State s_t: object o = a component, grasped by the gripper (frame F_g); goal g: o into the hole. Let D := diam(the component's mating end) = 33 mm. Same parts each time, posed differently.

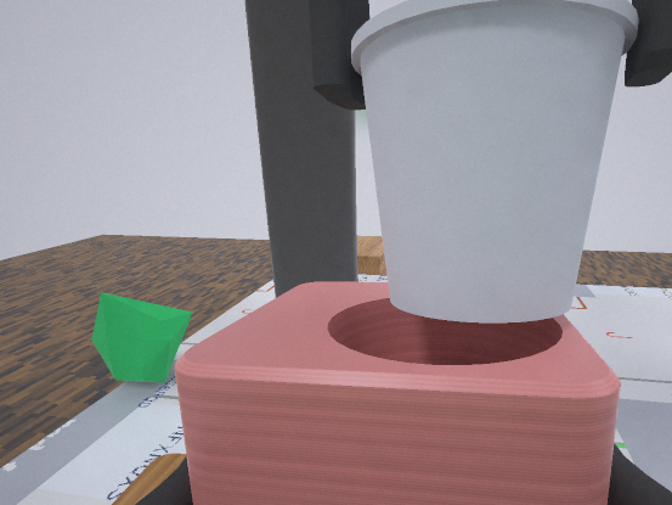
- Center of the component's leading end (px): [477, 299]

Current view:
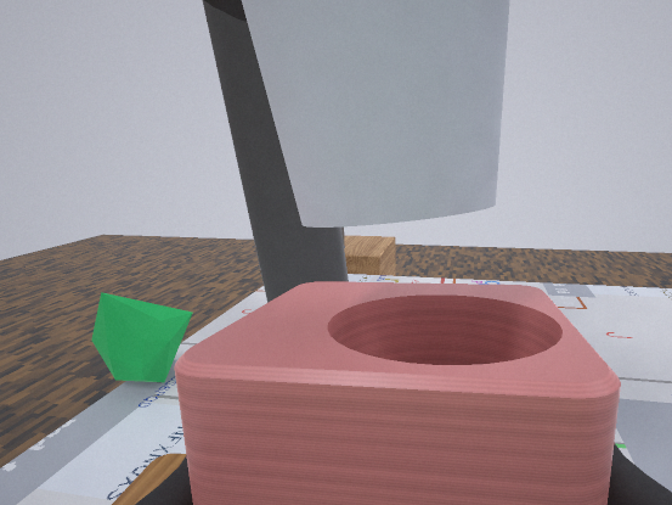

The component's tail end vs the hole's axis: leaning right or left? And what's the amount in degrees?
5° left
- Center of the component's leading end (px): [398, 213]

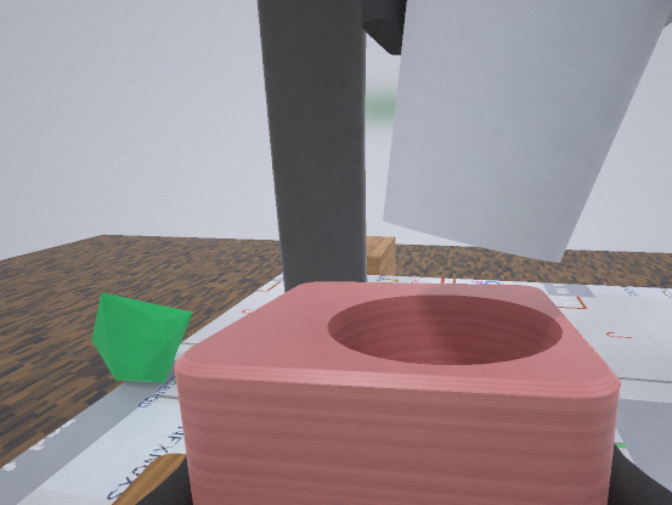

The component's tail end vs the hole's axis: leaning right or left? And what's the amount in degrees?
13° right
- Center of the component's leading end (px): [468, 239]

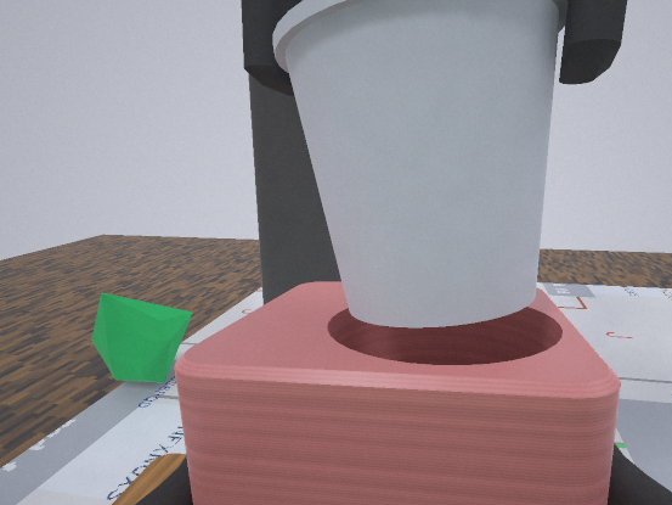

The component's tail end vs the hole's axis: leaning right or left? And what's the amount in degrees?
5° left
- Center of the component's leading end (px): [439, 298]
